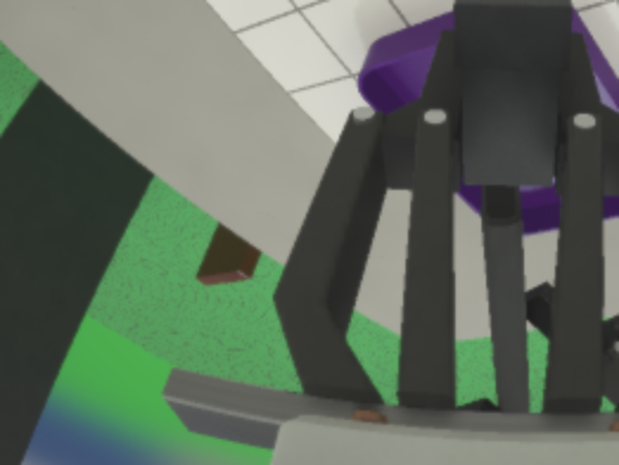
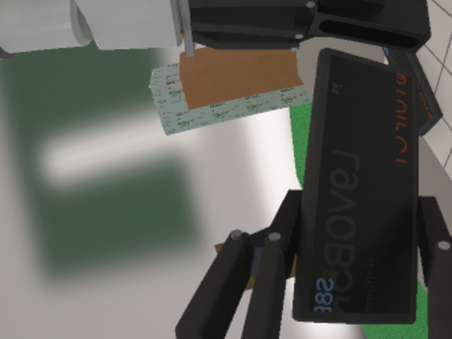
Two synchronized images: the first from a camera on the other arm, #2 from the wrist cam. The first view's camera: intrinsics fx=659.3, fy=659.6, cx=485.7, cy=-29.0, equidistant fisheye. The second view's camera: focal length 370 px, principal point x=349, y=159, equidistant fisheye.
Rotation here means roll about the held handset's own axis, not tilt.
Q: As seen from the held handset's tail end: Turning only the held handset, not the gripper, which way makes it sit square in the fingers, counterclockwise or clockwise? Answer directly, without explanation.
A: counterclockwise
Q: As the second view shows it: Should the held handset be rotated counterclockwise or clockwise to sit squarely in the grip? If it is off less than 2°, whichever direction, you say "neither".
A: counterclockwise
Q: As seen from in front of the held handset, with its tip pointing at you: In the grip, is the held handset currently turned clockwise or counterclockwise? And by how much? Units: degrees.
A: counterclockwise, 22°
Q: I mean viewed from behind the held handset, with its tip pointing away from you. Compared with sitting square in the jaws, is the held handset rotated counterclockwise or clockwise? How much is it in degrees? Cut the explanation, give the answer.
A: clockwise, 22°
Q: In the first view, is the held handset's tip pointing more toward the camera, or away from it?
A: toward
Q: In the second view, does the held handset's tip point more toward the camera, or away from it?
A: away
